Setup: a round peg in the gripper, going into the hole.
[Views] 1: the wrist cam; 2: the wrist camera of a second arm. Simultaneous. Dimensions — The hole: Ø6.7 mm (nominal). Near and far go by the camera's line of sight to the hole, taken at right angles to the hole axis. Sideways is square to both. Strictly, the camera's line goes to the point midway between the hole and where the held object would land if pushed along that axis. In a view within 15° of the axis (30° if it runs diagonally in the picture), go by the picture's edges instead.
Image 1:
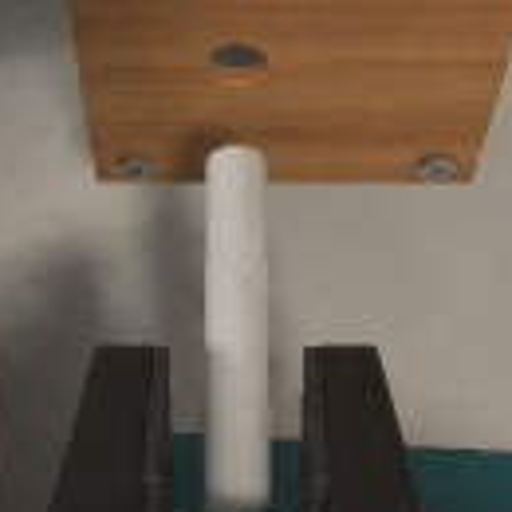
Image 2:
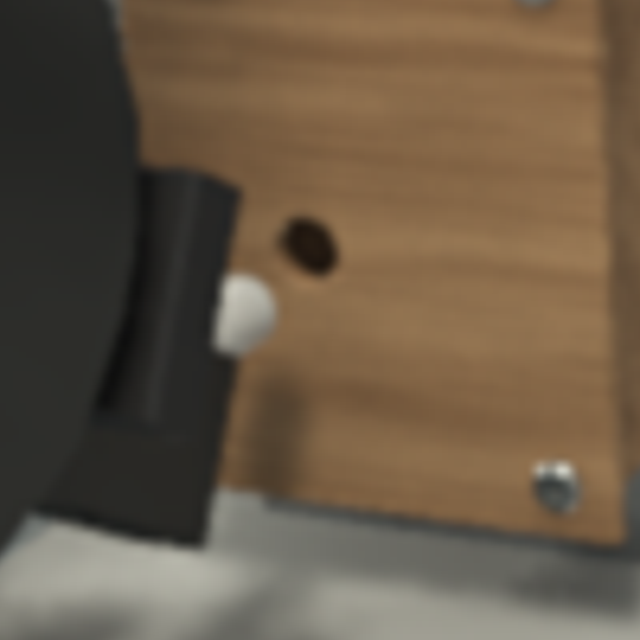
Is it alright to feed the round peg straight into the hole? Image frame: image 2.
No. Move the round peg 1.6 mm up in the image and 1.1 mm towards the camera. Then slide it straight in.
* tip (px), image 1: (236, 159)
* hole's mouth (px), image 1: (236, 65)
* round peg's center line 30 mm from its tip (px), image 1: (236, 415)
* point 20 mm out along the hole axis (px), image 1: (236, 218)
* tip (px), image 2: (247, 309)
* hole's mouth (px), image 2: (305, 251)
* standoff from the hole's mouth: 11.4 mm
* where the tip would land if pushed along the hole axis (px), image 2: (306, 270)
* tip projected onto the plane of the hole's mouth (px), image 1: (236, 75)
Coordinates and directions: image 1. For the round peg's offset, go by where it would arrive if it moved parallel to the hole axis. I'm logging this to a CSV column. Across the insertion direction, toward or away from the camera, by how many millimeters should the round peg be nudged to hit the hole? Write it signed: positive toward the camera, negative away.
1.9
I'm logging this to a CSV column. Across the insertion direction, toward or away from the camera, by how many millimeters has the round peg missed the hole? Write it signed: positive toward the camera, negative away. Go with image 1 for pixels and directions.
-1.9
